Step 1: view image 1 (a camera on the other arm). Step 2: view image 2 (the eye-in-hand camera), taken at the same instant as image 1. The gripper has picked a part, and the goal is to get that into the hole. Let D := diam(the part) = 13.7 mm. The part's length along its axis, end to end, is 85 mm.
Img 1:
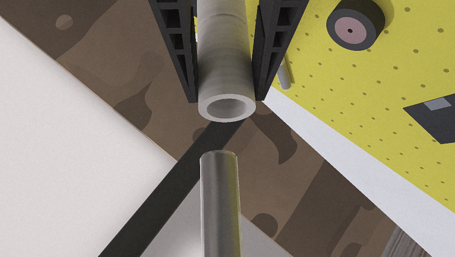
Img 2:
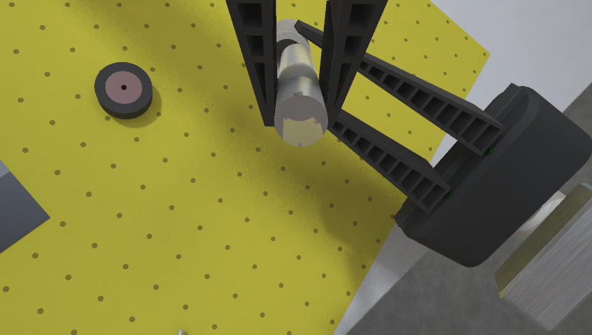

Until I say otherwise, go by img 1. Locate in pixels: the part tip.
[218, 156]
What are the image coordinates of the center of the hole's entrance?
[227, 109]
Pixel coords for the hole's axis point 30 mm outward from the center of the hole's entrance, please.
[231, 181]
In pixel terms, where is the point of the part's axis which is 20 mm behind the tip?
[220, 210]
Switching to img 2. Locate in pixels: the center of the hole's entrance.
[287, 56]
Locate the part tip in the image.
[296, 59]
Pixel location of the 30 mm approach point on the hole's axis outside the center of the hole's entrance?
[286, 69]
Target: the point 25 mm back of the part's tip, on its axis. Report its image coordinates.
[297, 71]
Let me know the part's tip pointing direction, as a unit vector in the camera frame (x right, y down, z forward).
[-0.01, -0.42, 0.91]
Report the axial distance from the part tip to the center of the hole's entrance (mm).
21.0
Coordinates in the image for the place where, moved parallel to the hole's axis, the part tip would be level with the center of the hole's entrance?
[295, 51]
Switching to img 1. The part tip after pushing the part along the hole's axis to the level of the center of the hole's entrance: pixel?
[216, 106]
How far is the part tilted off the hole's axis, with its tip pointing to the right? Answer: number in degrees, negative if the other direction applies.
0.0
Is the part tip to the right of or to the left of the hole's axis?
Left
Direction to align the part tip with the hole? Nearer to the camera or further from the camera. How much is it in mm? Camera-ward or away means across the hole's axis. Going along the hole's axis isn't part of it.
2.2 mm further
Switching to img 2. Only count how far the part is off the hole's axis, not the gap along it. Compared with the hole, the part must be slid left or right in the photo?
Left
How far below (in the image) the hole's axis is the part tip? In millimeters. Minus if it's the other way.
-2.4
